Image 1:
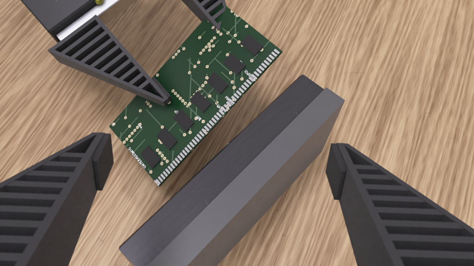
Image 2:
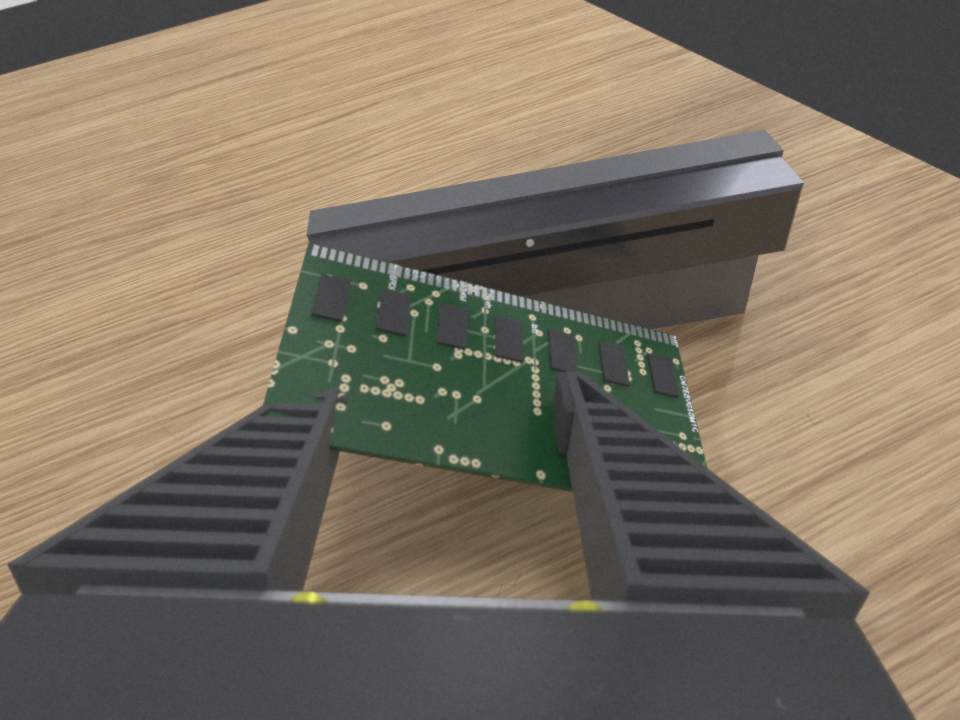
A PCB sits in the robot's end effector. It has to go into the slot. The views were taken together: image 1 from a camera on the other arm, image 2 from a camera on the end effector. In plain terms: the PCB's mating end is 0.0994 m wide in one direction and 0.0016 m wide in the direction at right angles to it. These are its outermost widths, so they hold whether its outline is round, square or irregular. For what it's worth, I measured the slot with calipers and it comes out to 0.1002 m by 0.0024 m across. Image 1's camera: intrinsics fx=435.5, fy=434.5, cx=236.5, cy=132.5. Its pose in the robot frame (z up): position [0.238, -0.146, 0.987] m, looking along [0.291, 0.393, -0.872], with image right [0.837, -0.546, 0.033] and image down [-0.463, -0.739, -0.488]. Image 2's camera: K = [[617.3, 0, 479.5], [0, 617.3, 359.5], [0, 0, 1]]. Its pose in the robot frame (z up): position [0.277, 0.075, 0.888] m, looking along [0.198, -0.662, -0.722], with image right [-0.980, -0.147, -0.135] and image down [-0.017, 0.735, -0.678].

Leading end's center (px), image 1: (220, 120)
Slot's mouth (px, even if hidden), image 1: (228, 148)
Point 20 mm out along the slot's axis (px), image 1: (201, 125)
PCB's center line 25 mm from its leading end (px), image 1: (192, 92)
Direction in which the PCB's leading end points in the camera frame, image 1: [0.65, 0.64, -0.42]
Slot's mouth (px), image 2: (531, 254)
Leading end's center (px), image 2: (504, 294)
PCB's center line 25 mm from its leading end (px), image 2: (506, 371)
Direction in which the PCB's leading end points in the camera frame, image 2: [0.01, -0.78, 0.62]
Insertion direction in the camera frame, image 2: [-0.10, -0.72, 0.69]
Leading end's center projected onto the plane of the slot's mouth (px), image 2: (497, 259)
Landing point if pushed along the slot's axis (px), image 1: (240, 136)

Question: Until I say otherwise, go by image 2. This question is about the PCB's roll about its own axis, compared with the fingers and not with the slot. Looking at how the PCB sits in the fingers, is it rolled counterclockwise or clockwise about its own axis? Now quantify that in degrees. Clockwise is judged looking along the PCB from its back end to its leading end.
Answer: 16° clockwise

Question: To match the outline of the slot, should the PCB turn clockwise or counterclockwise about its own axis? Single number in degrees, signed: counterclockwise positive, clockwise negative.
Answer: 26

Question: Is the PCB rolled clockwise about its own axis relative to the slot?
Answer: Yes

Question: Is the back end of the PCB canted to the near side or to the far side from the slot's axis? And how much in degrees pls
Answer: 4° to the far side

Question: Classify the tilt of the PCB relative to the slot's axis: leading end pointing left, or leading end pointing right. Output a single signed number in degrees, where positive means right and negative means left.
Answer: 8

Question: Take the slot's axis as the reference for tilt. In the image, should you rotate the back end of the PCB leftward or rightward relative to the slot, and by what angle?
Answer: Rightward, 8°
